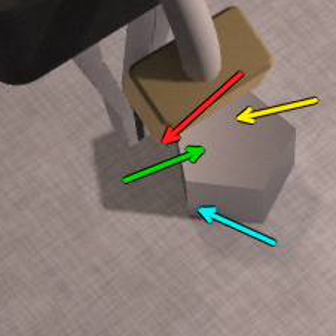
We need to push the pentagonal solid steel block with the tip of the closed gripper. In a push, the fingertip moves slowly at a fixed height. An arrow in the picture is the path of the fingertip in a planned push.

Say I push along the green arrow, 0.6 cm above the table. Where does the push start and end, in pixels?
From (125, 180) to (201, 150)

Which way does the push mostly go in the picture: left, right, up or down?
right

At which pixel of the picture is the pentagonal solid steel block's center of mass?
(232, 157)

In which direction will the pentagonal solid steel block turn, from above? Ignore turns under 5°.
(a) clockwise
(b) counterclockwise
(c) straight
a
